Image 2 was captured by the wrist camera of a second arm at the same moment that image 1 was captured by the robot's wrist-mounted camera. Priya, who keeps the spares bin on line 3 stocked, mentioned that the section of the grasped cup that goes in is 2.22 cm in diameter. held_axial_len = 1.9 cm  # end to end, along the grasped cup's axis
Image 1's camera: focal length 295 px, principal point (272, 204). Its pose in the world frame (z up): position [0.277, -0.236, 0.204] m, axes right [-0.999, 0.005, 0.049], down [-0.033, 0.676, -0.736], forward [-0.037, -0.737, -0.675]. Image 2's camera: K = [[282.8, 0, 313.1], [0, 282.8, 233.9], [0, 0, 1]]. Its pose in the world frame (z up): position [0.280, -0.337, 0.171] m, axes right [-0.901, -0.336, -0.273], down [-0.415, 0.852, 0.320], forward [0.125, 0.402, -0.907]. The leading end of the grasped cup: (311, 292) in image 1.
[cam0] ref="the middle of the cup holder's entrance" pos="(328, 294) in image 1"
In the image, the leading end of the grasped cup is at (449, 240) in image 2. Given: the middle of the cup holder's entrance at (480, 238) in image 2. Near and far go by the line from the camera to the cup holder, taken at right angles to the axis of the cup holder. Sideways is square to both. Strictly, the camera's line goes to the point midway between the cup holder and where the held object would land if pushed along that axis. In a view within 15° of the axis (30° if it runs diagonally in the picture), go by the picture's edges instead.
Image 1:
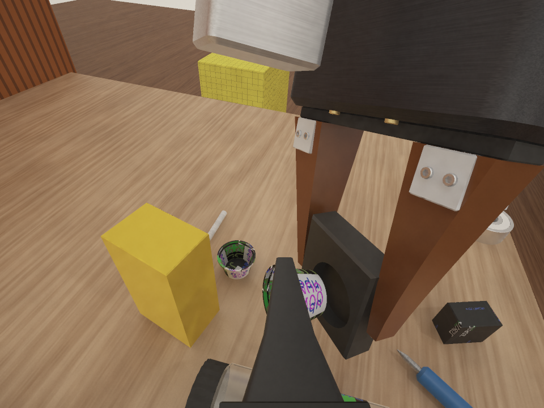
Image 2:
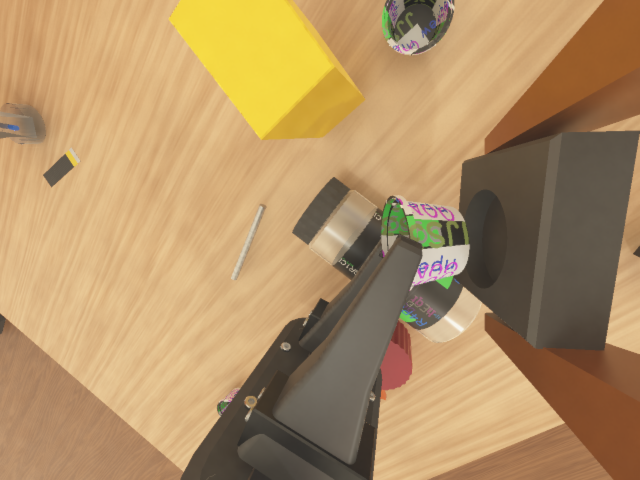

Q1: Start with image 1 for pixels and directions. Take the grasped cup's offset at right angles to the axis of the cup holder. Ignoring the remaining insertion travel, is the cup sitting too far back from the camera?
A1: No.
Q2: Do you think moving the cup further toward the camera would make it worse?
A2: Yes
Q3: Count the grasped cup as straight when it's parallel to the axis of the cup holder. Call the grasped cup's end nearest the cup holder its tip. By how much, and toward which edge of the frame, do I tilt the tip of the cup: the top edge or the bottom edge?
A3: 3° toward the top edge
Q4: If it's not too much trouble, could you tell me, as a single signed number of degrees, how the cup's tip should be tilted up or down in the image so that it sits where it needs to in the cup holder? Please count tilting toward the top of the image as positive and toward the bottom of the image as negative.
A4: +3°
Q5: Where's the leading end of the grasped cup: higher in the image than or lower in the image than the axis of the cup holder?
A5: Higher
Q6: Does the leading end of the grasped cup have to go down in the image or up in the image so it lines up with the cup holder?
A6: Down
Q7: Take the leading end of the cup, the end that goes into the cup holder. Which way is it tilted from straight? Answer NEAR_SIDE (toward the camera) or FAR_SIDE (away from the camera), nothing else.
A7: FAR_SIDE
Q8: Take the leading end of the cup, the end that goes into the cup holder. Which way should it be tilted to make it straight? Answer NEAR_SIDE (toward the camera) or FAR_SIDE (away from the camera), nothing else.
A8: NEAR_SIDE
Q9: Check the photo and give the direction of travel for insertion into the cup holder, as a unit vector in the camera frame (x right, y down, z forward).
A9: [0.91, -0.12, 0.40]
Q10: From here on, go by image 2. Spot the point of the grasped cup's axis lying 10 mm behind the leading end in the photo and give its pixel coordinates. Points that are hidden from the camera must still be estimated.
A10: (419, 242)
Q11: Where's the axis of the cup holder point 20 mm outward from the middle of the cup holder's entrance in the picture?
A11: (419, 237)
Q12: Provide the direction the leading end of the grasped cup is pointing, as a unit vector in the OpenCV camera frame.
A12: [1.00, -0.06, 0.02]
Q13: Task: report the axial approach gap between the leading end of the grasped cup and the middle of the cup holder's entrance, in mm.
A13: 11.5
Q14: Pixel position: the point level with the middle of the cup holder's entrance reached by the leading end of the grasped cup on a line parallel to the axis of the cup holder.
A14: (487, 241)
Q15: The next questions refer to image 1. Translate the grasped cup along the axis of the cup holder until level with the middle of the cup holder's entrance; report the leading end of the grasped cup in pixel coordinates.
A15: (330, 287)
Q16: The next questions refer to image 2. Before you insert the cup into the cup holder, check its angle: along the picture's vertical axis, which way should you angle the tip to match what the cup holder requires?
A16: Down
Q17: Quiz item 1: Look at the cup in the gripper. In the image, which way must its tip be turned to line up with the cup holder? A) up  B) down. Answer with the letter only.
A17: B
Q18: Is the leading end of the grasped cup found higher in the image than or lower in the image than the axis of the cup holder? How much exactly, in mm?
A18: 0.8 mm lower
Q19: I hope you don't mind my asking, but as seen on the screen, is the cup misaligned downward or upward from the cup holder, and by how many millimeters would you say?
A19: Downward, 0.8 mm
